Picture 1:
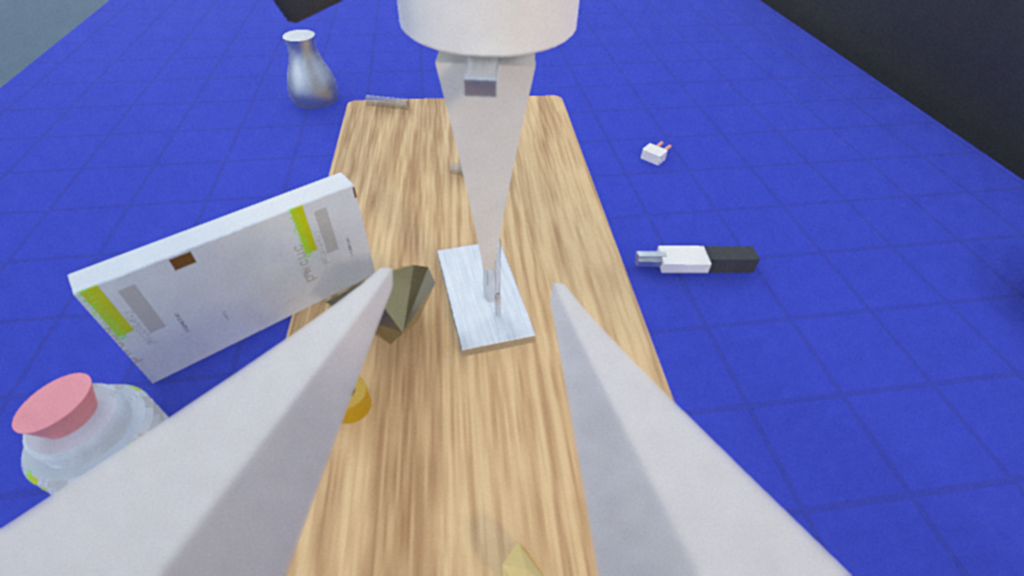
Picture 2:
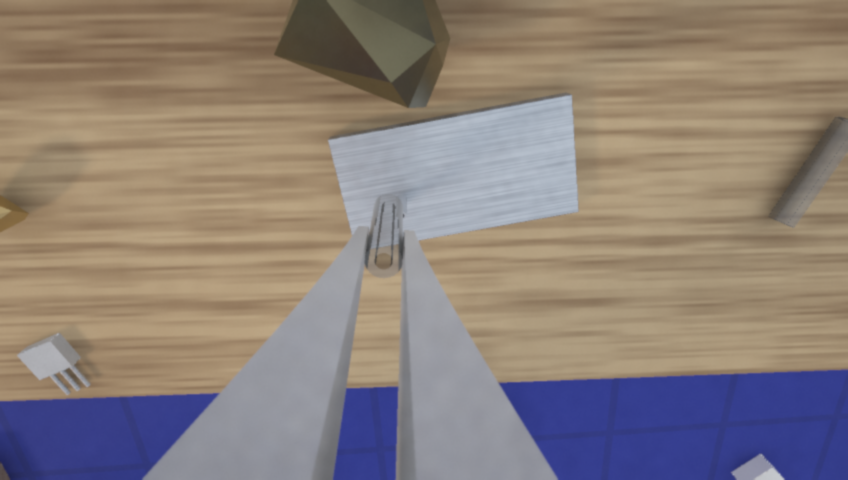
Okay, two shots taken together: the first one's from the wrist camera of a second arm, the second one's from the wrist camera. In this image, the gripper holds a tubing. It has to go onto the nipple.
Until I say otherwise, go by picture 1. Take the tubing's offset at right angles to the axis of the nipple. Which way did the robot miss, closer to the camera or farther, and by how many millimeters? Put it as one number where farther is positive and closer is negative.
-4.3 mm
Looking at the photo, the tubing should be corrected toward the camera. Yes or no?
No
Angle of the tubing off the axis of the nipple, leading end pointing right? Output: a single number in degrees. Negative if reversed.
0
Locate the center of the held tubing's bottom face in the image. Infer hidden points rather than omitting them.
(491, 296)
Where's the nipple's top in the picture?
(497, 293)
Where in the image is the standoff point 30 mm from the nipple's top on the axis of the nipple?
(498, 255)
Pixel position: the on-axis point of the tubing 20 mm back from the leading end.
(491, 271)
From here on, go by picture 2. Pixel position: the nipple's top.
(401, 215)
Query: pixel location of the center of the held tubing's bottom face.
(388, 207)
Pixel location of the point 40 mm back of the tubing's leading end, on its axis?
(383, 259)
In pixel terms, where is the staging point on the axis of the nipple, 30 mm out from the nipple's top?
(400, 252)
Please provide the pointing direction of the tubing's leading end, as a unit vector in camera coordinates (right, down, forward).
[-0.04, -0.38, 0.92]
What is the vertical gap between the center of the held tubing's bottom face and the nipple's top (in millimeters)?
2.3 mm
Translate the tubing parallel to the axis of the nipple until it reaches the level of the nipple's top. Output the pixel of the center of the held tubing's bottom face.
(388, 205)
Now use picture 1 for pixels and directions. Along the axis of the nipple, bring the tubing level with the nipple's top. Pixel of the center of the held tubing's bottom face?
(491, 299)
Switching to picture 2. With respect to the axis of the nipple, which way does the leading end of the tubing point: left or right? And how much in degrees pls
0°
